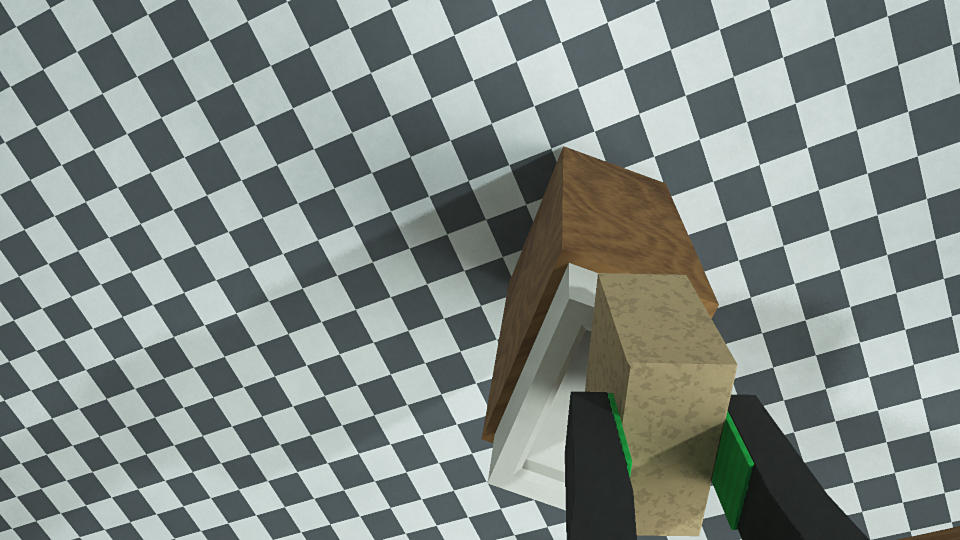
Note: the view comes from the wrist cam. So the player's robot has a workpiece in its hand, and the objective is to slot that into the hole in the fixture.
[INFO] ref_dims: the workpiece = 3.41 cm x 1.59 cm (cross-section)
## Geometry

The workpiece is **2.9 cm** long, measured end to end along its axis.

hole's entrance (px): [595, 421]
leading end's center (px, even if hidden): [630, 352]
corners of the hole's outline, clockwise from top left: [586, 333], [677, 365], [603, 500], [521, 472]
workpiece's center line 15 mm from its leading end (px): [646, 400]
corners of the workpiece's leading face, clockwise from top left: [599, 274], [683, 275], [657, 422], [583, 421]
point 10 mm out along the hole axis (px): [597, 451]
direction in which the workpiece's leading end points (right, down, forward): [0.00, -0.45, 0.89]
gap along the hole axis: 0.0052 m
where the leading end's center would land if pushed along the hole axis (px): [628, 339]
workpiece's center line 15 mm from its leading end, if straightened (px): [637, 396]
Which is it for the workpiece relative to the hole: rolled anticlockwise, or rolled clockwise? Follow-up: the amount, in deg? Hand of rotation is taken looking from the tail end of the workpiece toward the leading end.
17° anticlockwise
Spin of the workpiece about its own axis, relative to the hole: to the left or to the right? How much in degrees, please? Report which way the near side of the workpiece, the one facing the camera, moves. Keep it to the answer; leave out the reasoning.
17° left
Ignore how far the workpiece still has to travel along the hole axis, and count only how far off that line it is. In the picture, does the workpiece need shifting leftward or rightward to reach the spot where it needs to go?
It needs shifting leftward.
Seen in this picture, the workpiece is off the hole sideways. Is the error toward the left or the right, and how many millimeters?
Toward the right, 8.3 mm
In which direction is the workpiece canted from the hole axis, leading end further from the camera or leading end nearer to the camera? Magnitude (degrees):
4° nearer
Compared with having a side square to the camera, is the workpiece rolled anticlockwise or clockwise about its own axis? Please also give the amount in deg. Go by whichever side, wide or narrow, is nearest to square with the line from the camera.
22° clockwise
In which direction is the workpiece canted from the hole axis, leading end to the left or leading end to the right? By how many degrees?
6° left
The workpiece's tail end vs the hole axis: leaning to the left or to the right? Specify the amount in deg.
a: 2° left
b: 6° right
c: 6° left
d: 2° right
b
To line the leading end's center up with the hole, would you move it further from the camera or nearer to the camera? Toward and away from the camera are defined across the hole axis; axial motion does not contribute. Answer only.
further
